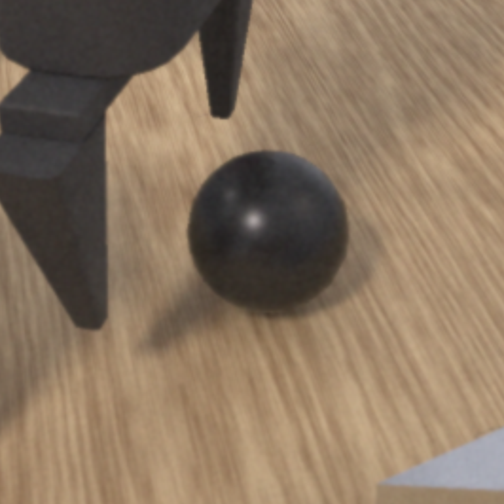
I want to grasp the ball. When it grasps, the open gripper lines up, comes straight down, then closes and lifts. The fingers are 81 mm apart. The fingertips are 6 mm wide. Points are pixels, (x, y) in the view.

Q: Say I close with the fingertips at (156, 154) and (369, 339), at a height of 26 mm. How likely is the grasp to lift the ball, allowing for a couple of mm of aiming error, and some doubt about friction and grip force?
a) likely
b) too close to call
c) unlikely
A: c
